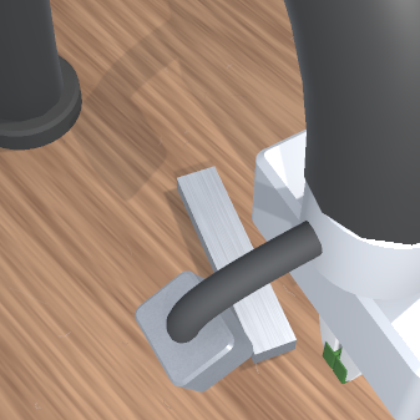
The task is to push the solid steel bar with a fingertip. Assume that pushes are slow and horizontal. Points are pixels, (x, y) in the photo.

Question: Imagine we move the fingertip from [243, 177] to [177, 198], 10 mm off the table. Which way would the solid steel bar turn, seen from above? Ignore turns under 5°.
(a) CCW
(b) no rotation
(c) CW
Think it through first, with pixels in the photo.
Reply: In the photo, it goes mostly left.
The center of mass is at [233, 259].
The push's line passes above the center of mass.
Pushing left, above the center of mass, turns it counterclockwise.
Answer: a
